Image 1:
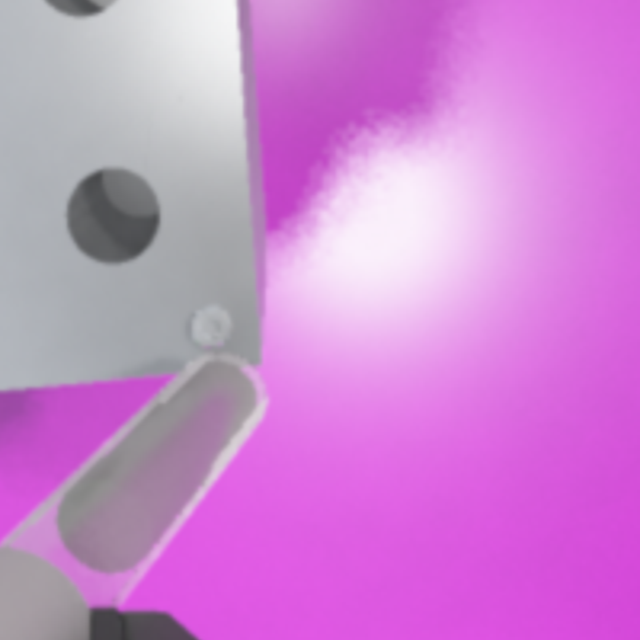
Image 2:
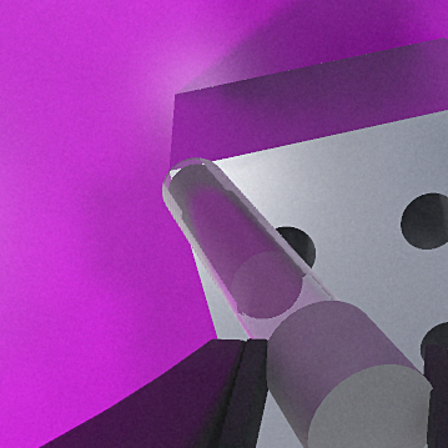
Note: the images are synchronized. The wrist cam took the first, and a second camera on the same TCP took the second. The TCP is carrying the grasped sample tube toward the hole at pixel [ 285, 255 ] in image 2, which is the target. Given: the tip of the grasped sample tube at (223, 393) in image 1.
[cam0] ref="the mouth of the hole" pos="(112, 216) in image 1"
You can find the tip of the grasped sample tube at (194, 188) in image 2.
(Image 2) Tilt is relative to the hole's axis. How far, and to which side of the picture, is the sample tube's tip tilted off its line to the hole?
13° to the left

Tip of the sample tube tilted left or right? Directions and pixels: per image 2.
Left

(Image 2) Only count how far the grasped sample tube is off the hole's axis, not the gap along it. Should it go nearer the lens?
No

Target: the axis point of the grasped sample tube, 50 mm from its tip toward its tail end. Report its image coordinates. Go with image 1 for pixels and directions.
(49, 587)

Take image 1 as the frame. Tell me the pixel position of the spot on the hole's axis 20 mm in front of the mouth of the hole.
(86, 252)

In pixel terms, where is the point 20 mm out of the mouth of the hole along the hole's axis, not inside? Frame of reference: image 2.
(298, 304)

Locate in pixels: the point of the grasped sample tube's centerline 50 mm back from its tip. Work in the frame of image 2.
(300, 329)

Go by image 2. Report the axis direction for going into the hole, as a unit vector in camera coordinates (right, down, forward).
[-0.18, -0.44, 0.88]

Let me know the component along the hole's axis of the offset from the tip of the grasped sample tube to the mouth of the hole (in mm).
11 mm

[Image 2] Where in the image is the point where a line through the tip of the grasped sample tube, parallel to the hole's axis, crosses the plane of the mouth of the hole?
(193, 167)

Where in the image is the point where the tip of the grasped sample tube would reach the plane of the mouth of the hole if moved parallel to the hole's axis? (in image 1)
(227, 365)
